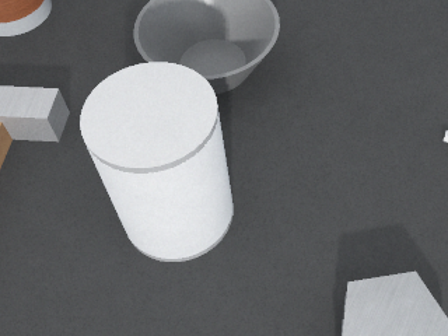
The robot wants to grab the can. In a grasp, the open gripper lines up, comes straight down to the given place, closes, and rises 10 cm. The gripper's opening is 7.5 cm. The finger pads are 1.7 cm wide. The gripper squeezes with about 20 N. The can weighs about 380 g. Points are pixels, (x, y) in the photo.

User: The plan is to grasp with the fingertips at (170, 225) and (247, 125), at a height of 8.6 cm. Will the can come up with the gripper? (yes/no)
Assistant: no
